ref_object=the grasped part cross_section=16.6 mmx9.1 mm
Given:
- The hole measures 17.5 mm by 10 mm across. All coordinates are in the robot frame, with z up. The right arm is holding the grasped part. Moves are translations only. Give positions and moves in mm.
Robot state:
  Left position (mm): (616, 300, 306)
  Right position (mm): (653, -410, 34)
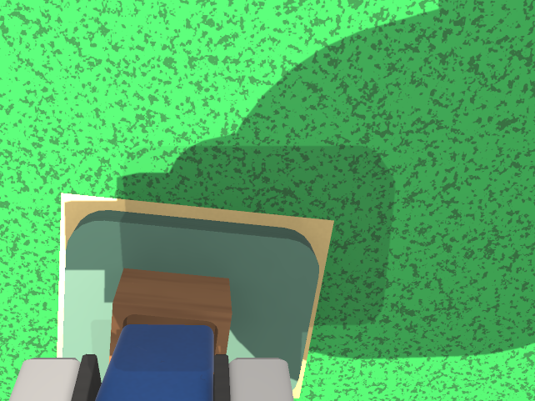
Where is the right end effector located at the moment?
(653, -410, 34)

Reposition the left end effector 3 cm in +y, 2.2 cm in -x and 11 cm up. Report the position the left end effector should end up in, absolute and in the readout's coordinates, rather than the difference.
(594, 330, 416)
